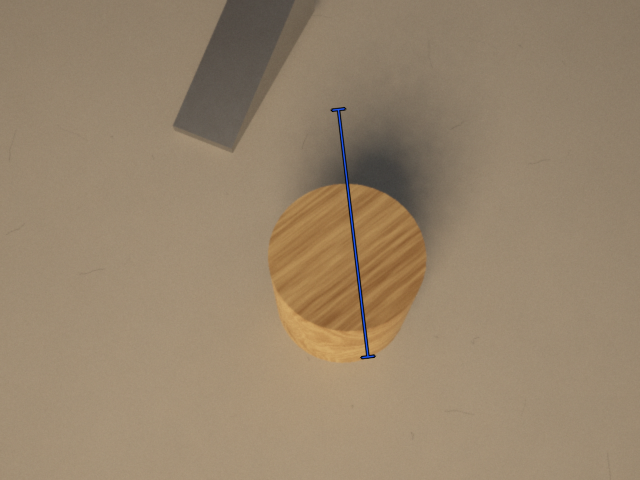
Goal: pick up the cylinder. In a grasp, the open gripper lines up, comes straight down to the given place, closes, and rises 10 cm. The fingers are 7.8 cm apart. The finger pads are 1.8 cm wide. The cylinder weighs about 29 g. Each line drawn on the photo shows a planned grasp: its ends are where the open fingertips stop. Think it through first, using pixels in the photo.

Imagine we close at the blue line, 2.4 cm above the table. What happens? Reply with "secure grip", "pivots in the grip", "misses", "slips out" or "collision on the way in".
Open fingertips: (338, 109) and (367, 356)
Way in: clear.
The fingers overlap it by 1.3 cm from their tips.
Width at the pads: 4.0 cm
Once gripped, the pads press on it head-on.
Weight: about 29 g
Center of mass: (344, 277), 0.4 cm horizontally from the middle of where it's gripped
The pads can hold that.
Answer: secure grip
